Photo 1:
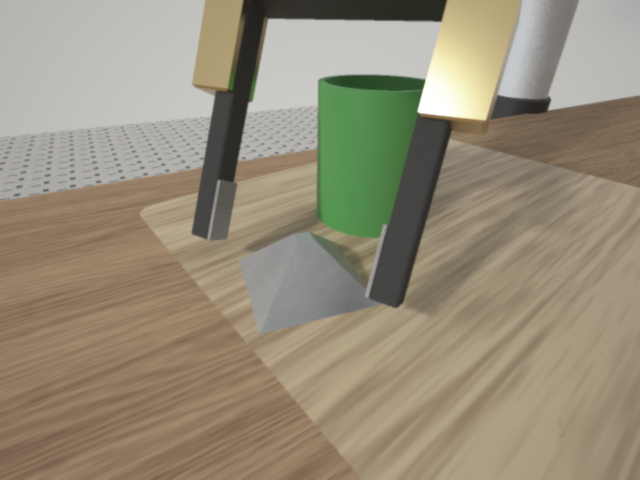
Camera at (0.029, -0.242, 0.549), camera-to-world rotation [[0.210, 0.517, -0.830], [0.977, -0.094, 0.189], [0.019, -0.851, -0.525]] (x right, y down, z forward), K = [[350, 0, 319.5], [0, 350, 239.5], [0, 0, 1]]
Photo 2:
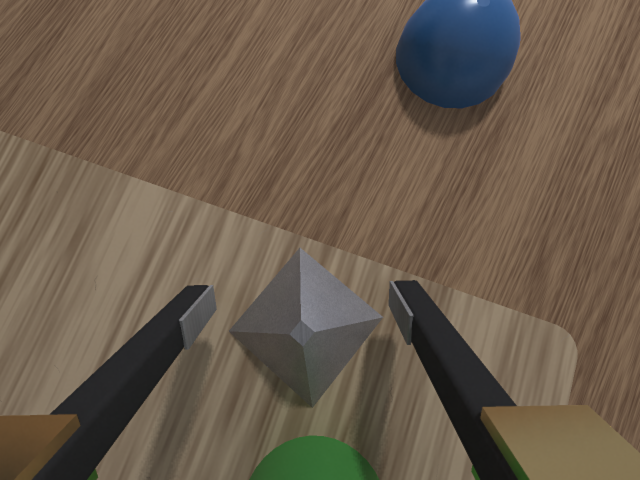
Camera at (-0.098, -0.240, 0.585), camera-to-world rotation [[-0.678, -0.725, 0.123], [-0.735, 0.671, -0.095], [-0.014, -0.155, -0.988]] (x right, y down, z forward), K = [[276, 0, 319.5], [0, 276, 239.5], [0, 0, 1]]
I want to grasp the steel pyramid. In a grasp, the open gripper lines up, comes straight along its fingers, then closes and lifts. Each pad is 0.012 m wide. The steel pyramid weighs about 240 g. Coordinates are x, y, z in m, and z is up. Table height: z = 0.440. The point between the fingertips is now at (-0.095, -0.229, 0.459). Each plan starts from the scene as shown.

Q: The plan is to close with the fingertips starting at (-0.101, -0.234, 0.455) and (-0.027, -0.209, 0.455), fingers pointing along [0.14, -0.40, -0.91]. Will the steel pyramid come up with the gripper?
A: No.

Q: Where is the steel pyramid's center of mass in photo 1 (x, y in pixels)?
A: (304, 268)

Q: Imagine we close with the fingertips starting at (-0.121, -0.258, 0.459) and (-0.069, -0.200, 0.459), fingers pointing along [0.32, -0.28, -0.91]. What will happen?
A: It slips out of the fingers as they lift.

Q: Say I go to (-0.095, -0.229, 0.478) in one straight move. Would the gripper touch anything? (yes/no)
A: no
